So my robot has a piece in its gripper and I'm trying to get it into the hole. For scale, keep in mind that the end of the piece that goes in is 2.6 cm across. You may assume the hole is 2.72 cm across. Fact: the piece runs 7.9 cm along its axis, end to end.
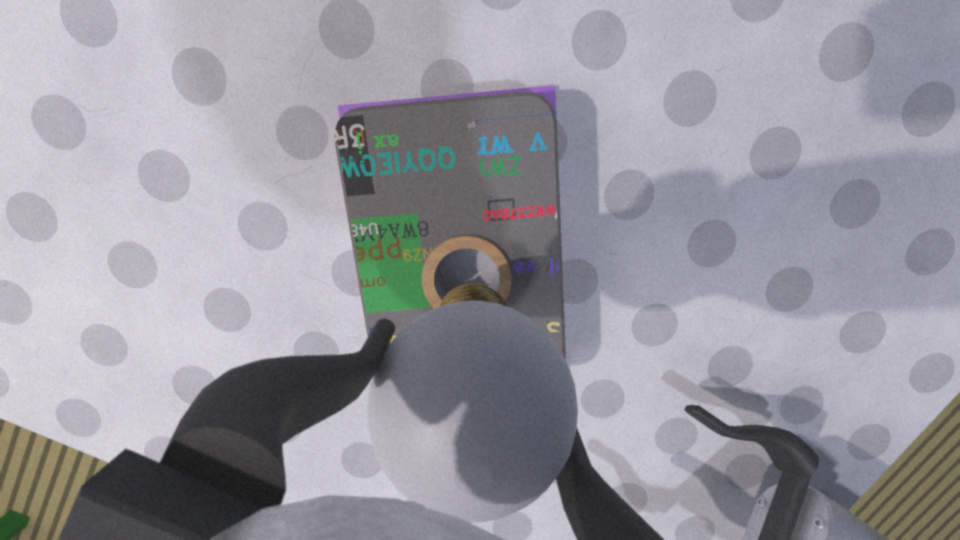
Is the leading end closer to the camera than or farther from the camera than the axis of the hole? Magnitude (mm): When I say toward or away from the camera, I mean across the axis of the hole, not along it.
6.0 mm farther
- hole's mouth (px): [466, 280]
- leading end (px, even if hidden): [472, 315]
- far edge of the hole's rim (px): [465, 311]
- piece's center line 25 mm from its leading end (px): [472, 346]
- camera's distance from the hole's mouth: 17.4 cm
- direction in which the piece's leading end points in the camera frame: [-0.02, -0.27, 0.96]
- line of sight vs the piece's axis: 22°
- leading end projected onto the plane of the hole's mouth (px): [473, 294]
